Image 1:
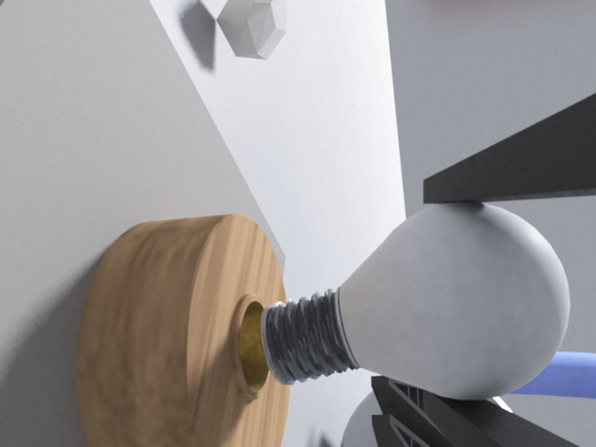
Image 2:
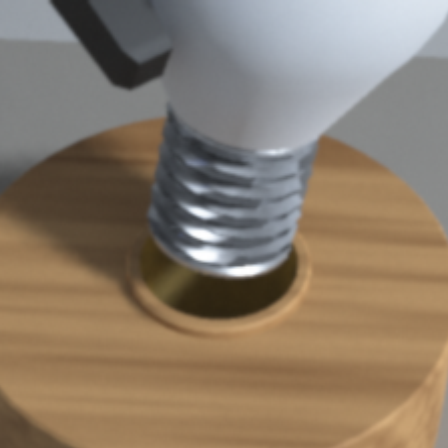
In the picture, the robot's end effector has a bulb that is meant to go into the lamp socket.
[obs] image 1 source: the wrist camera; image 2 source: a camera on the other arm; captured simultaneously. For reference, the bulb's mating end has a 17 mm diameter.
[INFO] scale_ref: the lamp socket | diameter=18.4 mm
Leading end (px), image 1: (275, 345)
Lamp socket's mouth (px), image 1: (256, 345)
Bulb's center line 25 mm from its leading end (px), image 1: (393, 315)
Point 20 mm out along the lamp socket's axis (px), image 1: (351, 343)
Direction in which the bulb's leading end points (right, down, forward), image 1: [-0.92, 0.28, 0.28]
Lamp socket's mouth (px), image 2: (218, 261)
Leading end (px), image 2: (219, 234)
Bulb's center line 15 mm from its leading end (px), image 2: (243, 120)
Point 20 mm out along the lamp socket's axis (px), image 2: (220, 123)
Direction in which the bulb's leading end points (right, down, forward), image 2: [-0.16, 0.67, 0.72]
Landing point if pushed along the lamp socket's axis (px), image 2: (218, 261)
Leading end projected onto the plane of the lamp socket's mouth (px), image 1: (256, 345)

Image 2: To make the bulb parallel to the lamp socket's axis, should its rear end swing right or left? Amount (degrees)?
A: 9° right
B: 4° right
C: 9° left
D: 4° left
C

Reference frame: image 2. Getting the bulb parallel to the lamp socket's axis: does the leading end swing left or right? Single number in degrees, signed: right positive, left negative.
9

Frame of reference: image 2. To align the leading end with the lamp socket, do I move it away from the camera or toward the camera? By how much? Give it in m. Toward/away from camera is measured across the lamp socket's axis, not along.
0.0000 m

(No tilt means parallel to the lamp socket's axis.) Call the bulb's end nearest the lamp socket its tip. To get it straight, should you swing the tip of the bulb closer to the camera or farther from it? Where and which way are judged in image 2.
farther
